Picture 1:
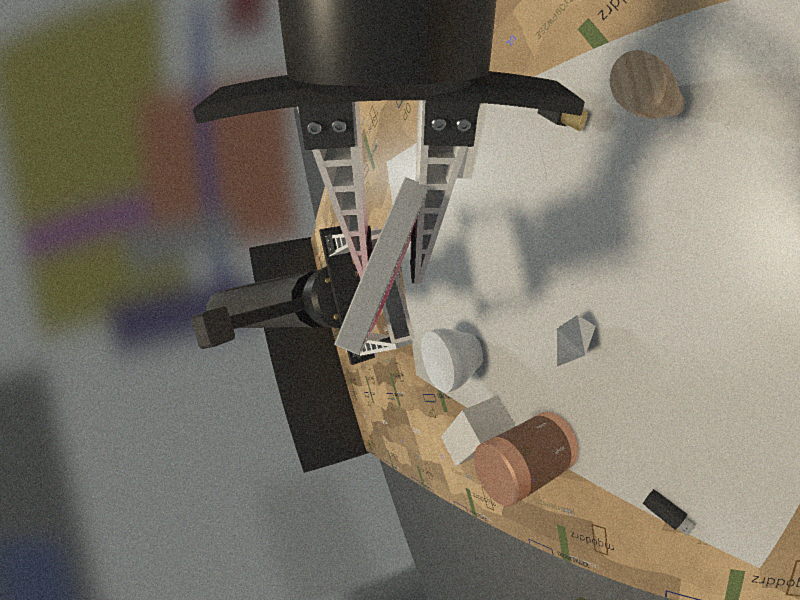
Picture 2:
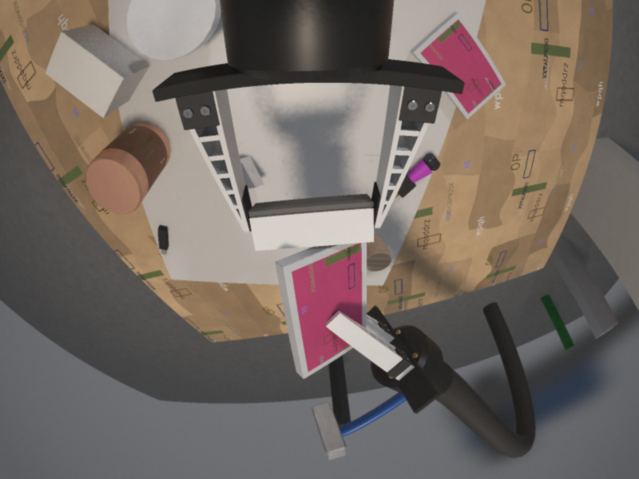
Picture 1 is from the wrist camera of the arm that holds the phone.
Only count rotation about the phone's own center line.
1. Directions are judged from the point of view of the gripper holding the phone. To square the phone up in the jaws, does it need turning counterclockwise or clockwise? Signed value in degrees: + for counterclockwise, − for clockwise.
23.9

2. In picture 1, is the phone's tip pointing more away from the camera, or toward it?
away

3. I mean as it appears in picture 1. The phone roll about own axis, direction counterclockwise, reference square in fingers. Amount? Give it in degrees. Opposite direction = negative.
-23.9
